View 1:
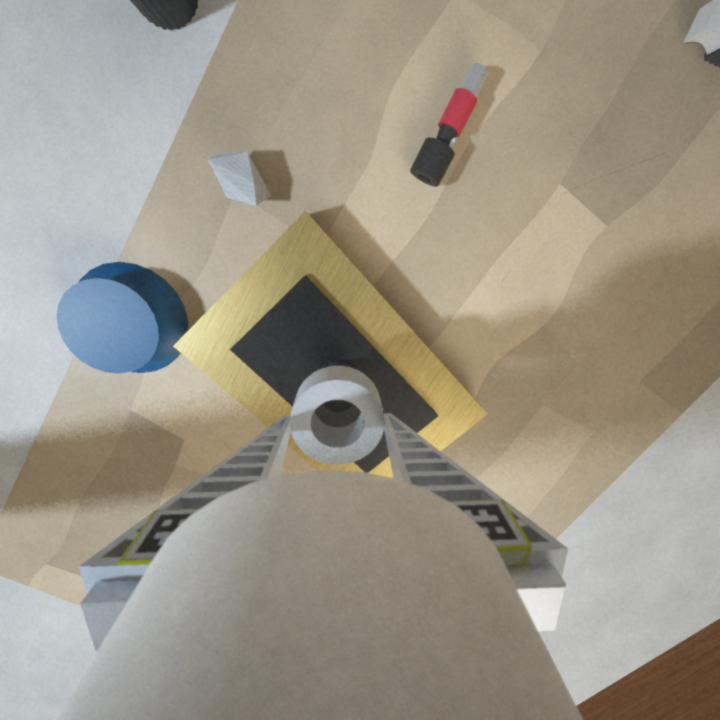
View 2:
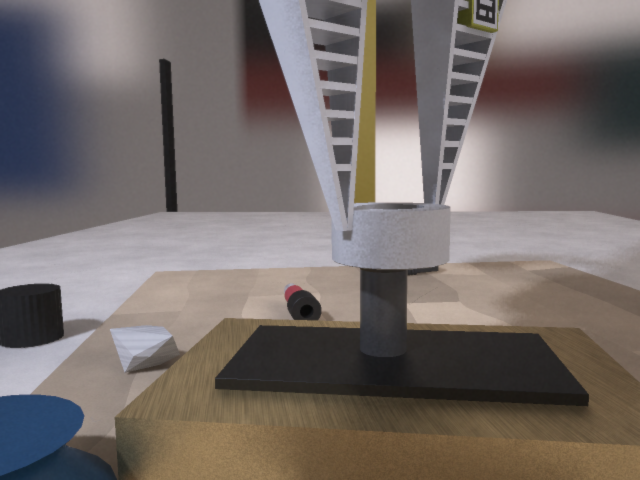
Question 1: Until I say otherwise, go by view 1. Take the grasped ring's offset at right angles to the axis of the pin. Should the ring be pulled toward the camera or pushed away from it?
pulled
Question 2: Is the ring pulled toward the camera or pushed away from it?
pushed
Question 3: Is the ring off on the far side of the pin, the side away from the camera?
Yes
